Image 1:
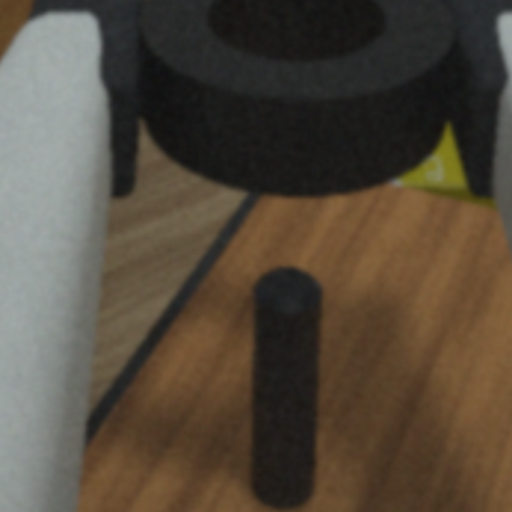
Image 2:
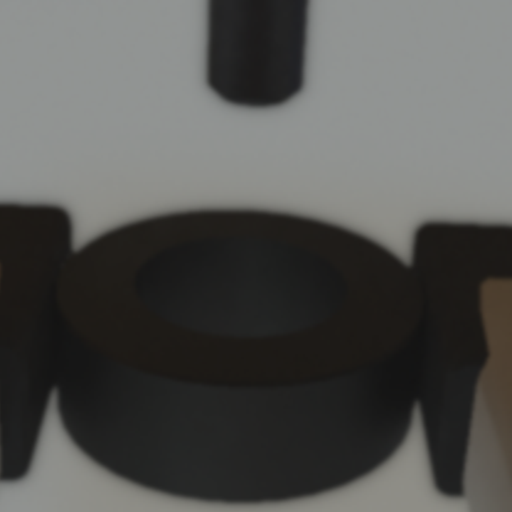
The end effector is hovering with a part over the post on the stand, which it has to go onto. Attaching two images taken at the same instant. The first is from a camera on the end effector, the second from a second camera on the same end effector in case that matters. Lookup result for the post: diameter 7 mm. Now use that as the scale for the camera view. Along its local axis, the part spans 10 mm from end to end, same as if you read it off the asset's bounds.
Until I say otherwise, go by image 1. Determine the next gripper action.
Move the part 0.0045 m closer to the camera. Then guide it straight on.
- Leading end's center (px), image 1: [293, 109]
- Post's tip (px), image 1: [288, 282]
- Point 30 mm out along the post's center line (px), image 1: [295, 17]
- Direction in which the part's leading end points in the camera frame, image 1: [0.00, 0.92, 0.39]
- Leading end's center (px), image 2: [241, 283]
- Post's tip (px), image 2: [254, 95]
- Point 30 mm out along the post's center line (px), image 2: [238, 447]
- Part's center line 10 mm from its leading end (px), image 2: [236, 388]
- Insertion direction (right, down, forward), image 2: [0.05, -0.90, -0.43]
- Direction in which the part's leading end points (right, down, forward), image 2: [0.05, -0.90, -0.43]
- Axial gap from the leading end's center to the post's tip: 0.0173 m
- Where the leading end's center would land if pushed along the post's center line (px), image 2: [250, 75]
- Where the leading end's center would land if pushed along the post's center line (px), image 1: [289, 254]
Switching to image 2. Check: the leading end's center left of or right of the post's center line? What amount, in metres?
0.0004 m left
